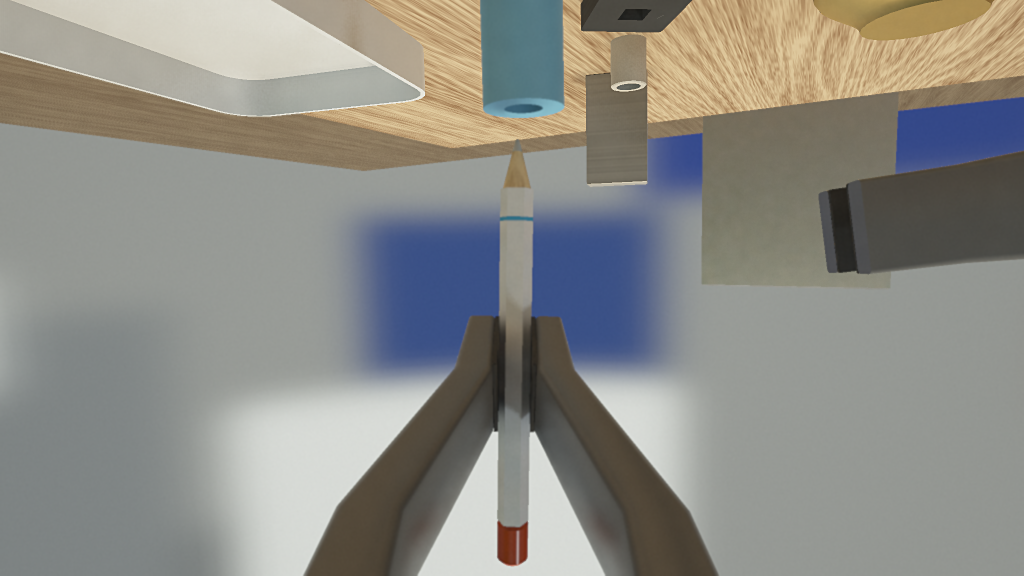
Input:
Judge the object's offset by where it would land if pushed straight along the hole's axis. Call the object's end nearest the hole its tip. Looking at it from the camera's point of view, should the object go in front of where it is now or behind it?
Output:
front
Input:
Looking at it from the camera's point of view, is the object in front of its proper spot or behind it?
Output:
behind
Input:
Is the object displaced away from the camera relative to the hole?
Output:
Yes
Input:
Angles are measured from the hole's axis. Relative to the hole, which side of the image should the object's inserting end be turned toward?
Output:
Left
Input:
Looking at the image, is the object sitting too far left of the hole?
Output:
Yes
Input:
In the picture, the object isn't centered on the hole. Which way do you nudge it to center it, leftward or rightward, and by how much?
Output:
Rightward, 1.8 mm
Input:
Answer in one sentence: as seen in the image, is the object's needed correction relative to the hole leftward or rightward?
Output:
Its needed correction is rightward.
